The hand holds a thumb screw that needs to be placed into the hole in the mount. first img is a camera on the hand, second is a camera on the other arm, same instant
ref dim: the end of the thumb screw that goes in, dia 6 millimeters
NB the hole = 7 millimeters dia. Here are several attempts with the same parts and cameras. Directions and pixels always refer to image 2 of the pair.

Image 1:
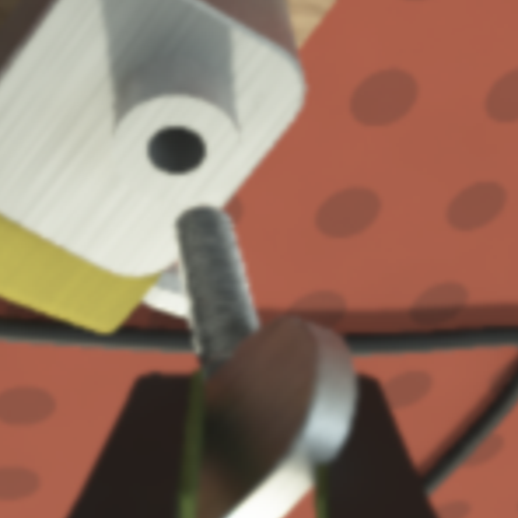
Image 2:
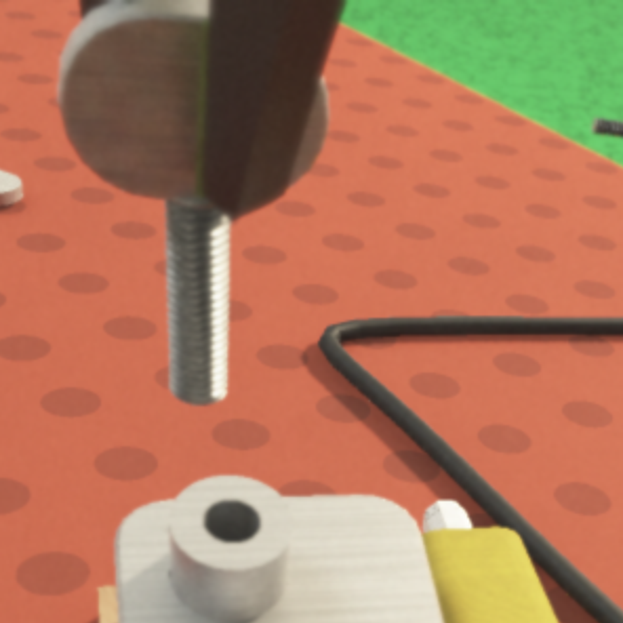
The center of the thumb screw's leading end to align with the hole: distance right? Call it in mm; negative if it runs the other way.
4
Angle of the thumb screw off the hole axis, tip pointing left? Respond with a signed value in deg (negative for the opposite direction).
-1.4
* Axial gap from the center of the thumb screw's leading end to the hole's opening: 22 mm

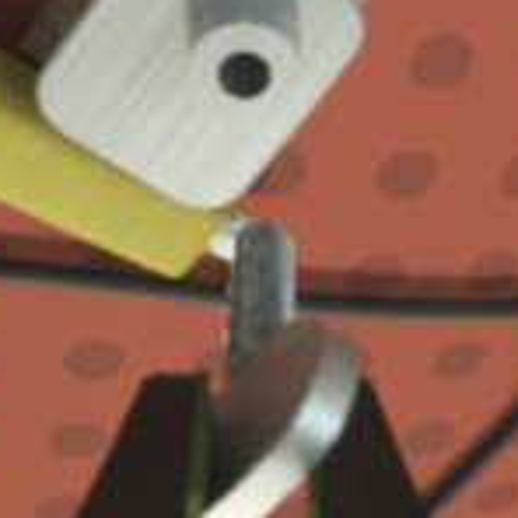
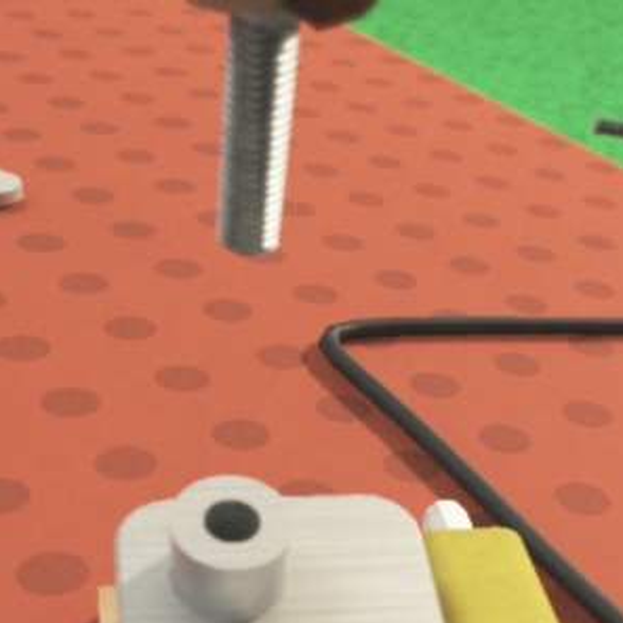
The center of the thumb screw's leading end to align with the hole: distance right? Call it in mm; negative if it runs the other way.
0
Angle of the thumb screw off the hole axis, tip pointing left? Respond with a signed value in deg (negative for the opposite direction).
0.7
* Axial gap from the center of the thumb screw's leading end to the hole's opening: 38 mm

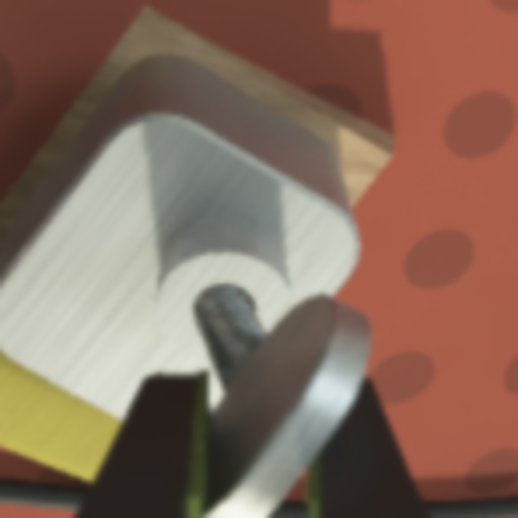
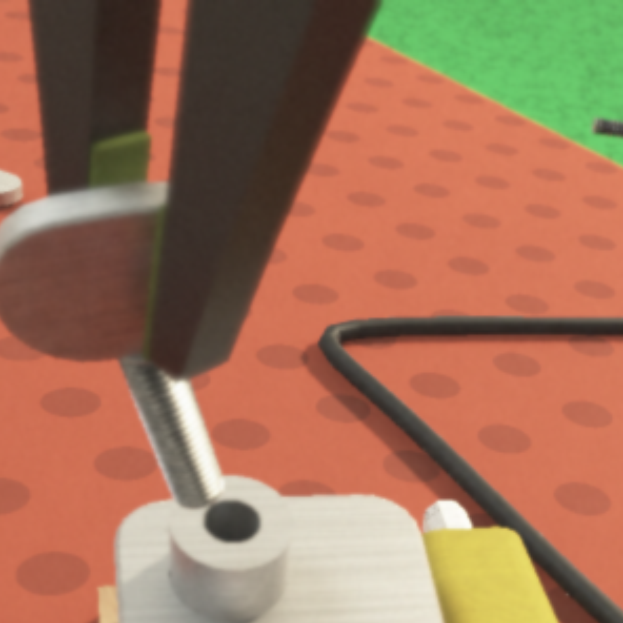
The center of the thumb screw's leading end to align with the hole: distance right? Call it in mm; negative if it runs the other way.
4
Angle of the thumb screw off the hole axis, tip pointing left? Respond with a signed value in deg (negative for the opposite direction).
-14.0
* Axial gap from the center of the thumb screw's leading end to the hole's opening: 10 mm

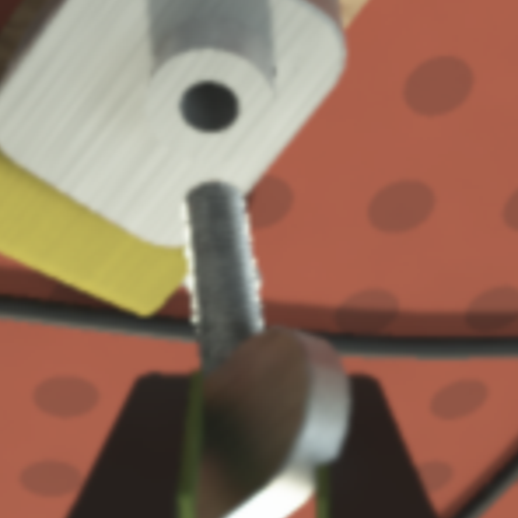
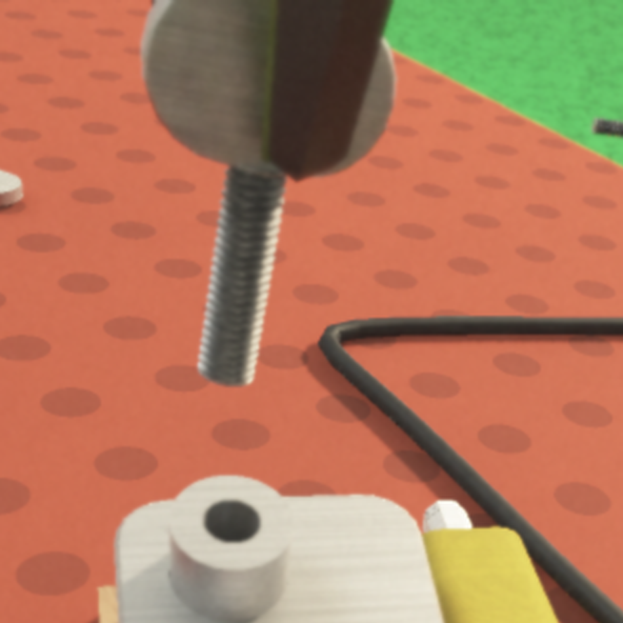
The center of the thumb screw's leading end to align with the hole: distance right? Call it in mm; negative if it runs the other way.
2
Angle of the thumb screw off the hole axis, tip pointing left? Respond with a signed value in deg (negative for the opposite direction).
5.2
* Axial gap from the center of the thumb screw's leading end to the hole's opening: 23 mm
